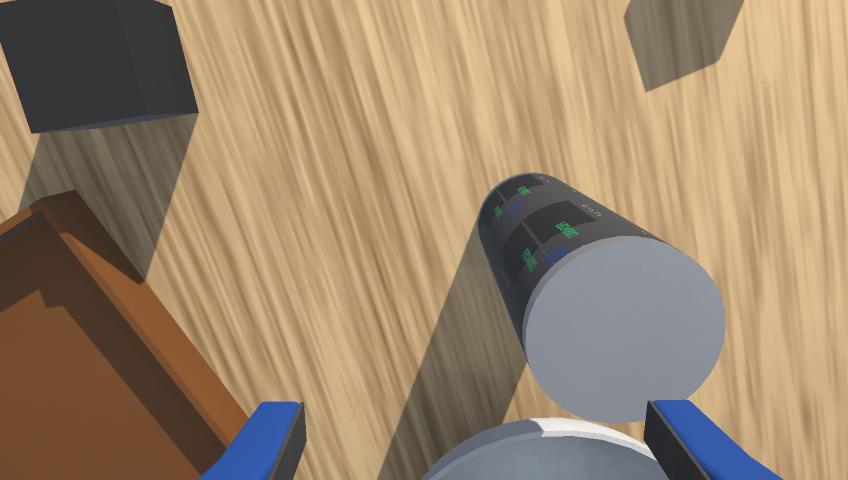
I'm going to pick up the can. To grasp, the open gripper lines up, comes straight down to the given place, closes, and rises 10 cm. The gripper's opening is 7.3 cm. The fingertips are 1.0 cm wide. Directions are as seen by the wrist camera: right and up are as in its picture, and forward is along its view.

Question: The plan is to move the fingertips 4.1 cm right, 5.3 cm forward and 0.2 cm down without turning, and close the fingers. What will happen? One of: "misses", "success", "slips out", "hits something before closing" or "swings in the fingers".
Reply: slips out

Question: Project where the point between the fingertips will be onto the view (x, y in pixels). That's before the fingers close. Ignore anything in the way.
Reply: (588, 368)
